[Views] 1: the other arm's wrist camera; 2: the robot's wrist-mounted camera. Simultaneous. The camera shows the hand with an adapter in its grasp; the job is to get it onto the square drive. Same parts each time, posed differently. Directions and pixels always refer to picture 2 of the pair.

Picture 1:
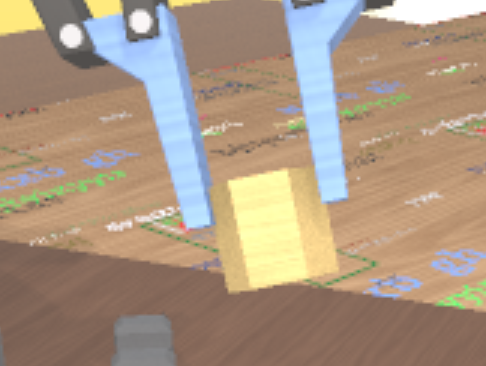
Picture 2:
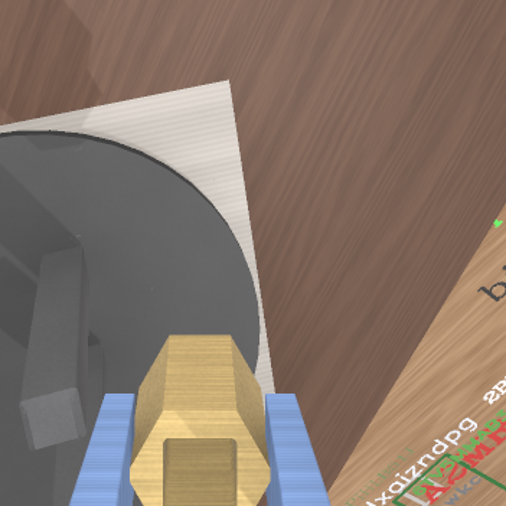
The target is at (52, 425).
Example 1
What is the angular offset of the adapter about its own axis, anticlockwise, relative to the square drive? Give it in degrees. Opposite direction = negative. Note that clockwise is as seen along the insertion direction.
-9

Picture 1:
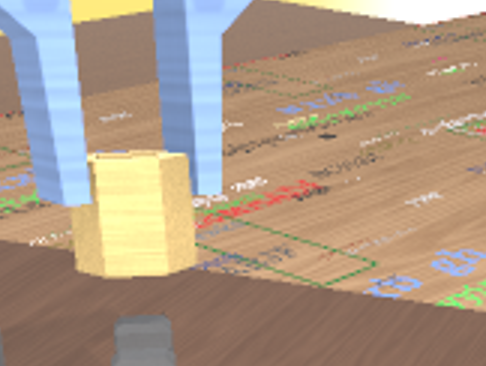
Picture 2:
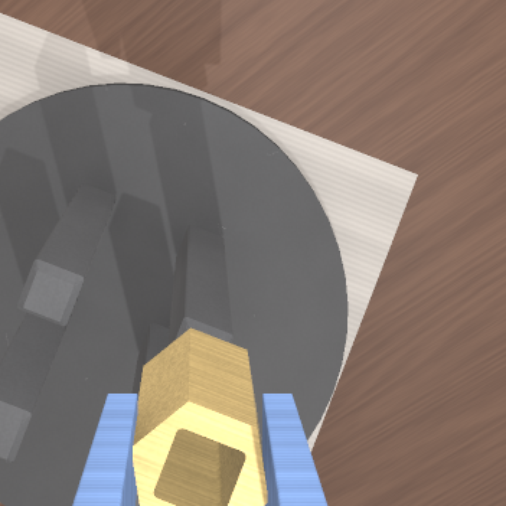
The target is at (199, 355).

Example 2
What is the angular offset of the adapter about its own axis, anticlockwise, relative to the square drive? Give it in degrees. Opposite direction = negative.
0

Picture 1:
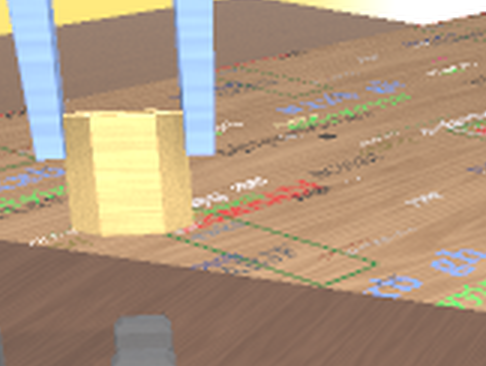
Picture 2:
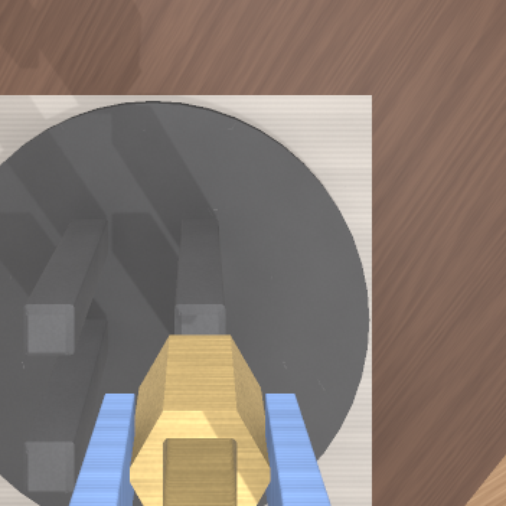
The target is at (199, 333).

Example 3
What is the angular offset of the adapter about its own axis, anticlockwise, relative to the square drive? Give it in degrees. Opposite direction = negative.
0

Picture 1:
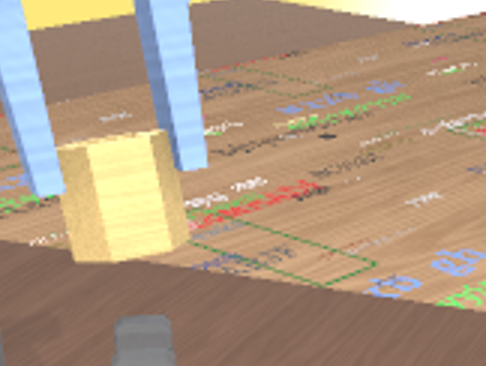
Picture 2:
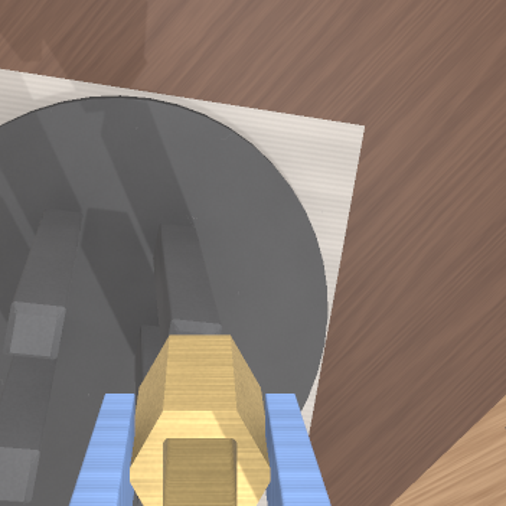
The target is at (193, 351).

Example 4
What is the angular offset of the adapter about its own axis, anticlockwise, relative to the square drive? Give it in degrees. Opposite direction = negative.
+10

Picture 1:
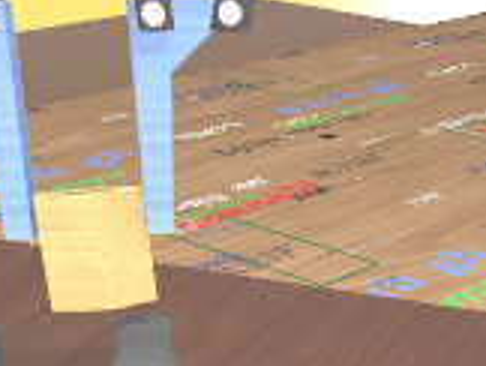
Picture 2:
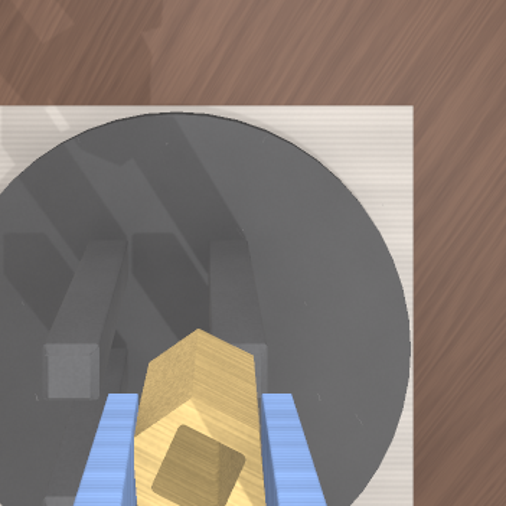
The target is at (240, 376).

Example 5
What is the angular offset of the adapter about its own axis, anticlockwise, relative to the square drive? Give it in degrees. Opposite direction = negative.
-25

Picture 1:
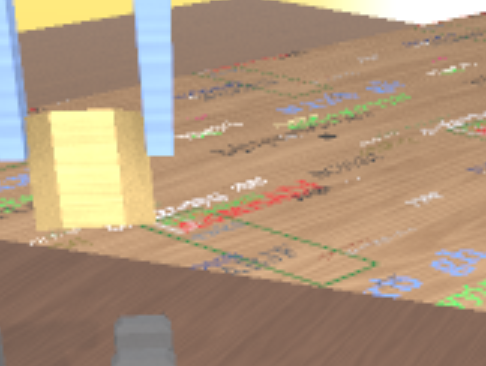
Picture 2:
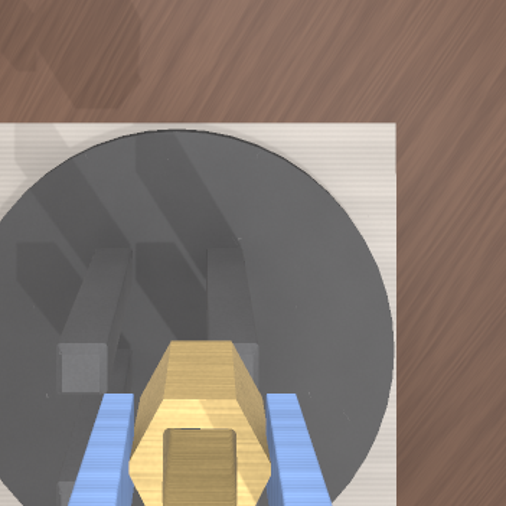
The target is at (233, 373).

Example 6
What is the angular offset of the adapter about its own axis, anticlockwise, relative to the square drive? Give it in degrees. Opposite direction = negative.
0
